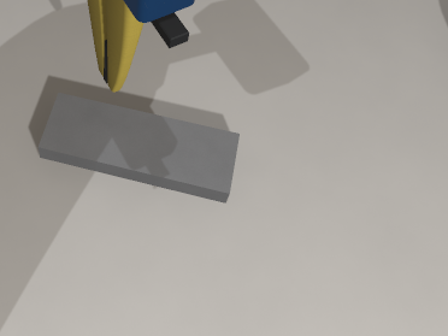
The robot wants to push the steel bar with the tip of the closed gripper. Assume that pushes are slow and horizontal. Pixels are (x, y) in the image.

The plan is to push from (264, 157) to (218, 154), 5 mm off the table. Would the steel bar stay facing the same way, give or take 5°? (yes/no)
yes
